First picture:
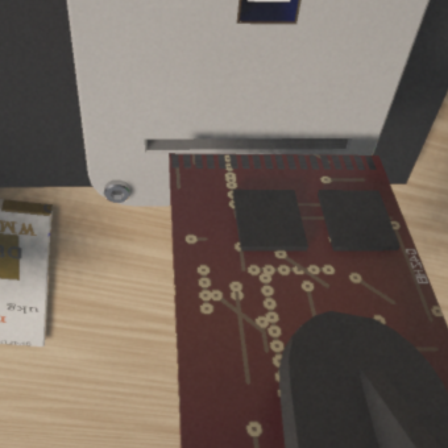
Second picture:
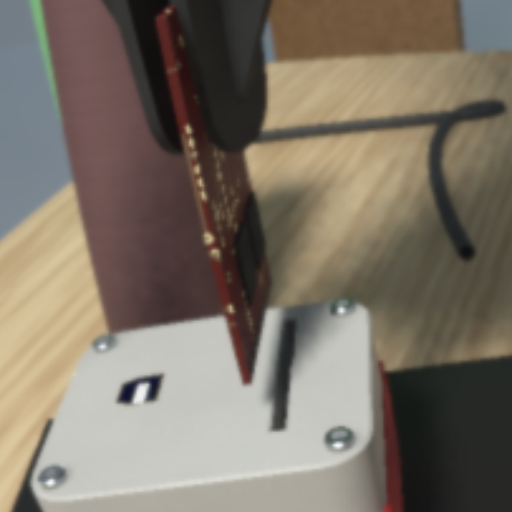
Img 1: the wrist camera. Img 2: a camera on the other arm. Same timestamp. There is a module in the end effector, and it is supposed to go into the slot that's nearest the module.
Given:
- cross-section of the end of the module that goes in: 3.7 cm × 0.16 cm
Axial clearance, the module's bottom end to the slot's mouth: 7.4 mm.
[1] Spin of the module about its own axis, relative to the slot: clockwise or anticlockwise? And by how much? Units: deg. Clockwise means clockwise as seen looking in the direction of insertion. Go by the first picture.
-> 1° clockwise

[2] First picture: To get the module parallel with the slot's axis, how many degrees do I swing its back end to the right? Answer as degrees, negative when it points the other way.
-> 0

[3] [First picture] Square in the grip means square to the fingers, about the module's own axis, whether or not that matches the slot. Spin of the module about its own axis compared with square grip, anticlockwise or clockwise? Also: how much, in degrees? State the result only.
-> 17° anticlockwise

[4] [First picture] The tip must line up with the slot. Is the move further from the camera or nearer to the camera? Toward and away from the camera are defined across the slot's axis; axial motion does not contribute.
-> Further

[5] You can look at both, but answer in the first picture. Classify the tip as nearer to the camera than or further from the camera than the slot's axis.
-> Nearer
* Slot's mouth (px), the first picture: [248, 145]
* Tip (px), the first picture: [274, 156]
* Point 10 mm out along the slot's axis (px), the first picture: [254, 182]
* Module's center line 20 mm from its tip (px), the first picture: [293, 244]
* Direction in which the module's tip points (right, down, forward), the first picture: [-0.04, -0.75, 0.67]
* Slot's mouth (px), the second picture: [284, 369]
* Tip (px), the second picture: [258, 330]
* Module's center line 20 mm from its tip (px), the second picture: [236, 235]
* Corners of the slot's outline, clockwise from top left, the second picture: [284, 319], [296, 317], [285, 428], [270, 430]
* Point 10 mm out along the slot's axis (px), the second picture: [273, 324]
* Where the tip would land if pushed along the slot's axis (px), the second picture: [266, 362]
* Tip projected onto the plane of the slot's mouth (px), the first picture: [268, 130]
